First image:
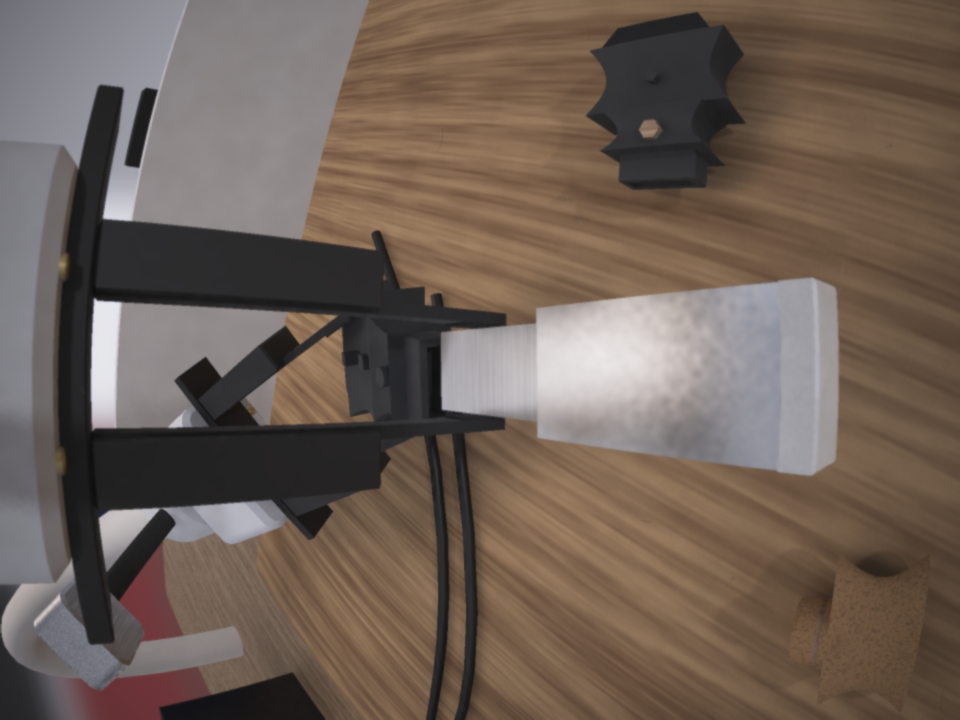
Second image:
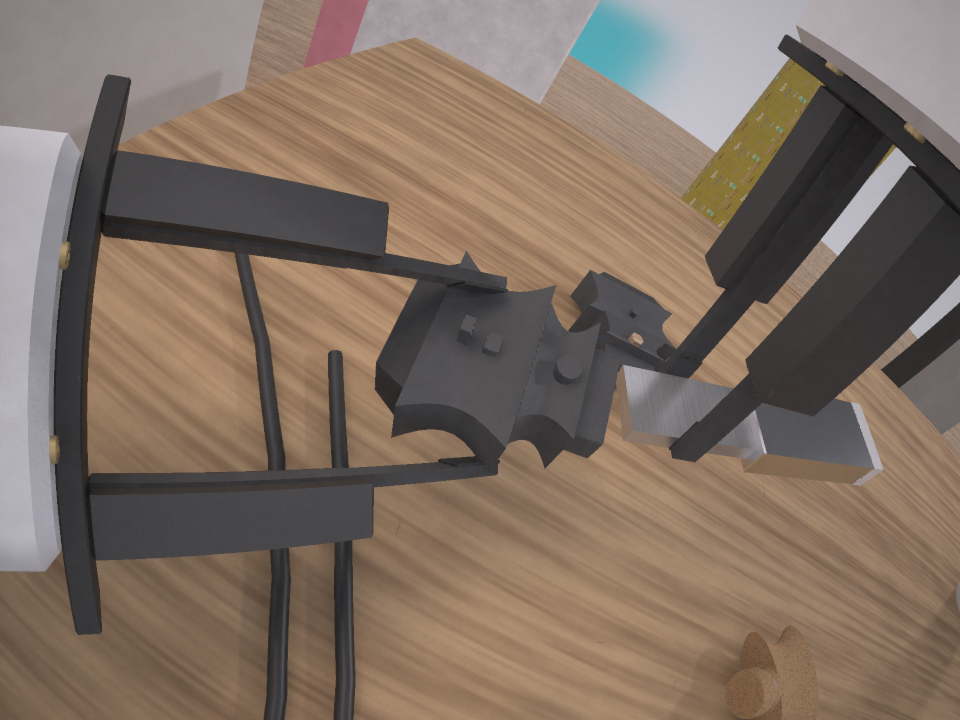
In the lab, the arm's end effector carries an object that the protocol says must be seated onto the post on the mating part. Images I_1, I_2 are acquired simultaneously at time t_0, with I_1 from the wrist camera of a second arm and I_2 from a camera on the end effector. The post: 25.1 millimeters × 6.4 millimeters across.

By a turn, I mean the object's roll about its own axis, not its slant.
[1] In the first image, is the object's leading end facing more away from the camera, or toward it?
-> toward
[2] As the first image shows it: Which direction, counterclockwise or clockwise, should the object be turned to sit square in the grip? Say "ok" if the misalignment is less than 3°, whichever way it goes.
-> counterclockwise
